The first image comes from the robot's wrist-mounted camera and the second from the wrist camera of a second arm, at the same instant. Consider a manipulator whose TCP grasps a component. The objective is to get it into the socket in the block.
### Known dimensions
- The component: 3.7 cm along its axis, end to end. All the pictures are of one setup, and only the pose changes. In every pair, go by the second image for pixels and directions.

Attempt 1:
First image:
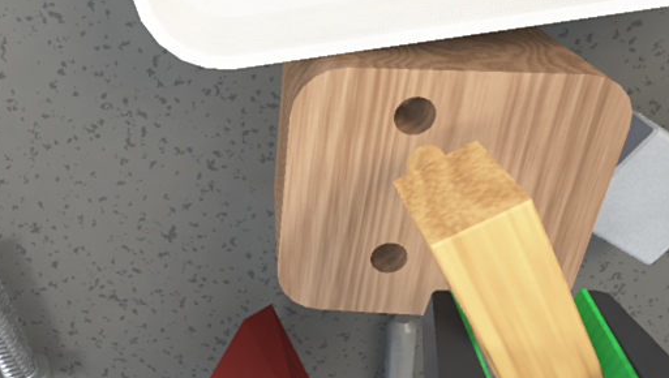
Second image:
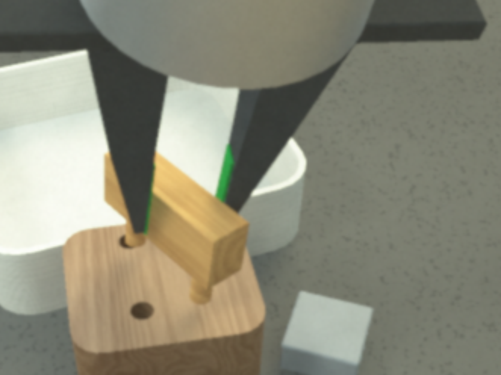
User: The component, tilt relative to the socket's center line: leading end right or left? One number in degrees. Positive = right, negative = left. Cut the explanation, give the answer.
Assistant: -5
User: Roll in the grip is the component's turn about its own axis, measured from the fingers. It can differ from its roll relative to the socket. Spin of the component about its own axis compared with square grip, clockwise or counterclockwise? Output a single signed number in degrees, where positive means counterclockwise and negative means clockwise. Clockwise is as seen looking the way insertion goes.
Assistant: 32

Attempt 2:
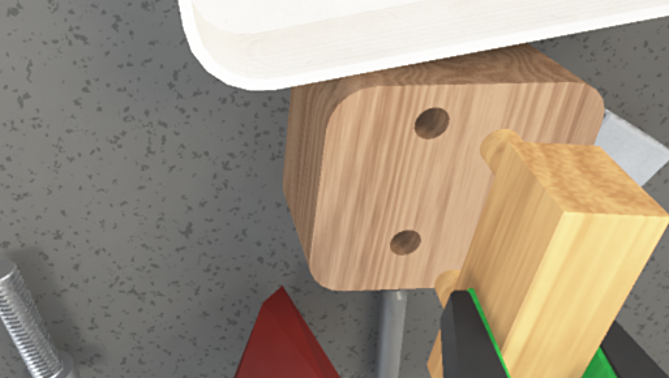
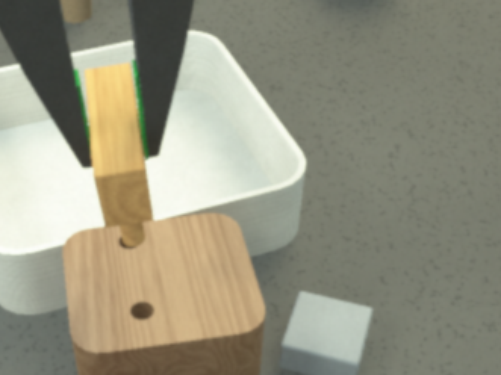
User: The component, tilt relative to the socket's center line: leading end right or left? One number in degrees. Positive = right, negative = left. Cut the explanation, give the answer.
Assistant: 5
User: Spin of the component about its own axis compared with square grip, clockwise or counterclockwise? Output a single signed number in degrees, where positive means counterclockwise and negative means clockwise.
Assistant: -3

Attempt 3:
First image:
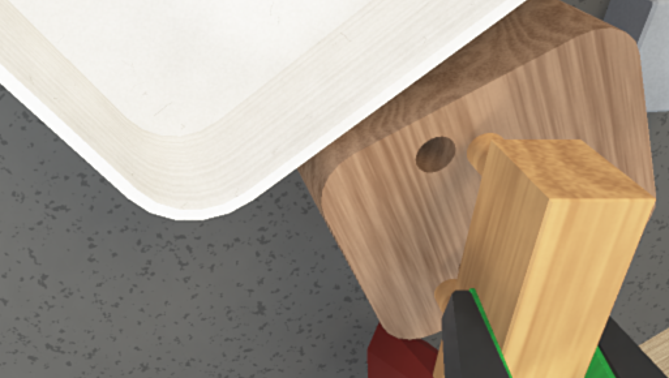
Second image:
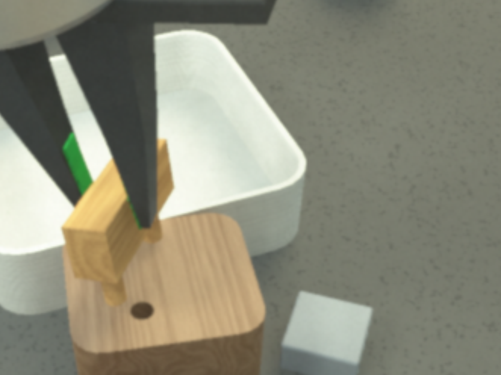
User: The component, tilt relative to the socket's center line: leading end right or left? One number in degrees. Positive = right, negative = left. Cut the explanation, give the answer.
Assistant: 6
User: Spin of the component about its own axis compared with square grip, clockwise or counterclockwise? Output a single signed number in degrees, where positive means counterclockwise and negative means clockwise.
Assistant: 0
